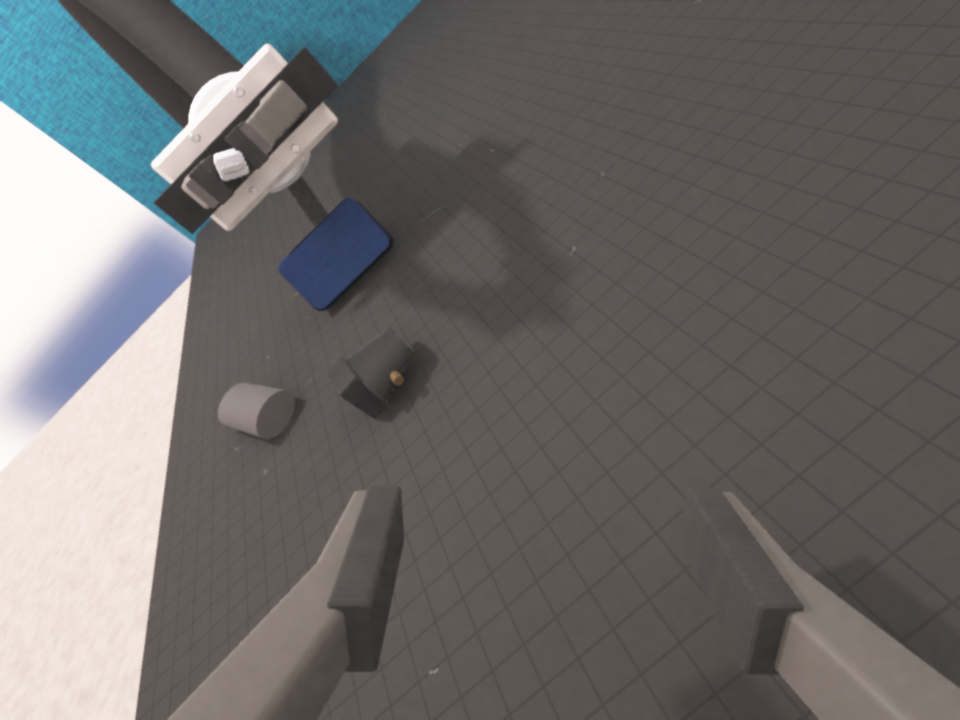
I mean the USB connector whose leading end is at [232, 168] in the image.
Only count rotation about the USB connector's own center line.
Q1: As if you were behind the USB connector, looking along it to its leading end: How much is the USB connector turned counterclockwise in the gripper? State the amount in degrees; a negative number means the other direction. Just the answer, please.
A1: 26
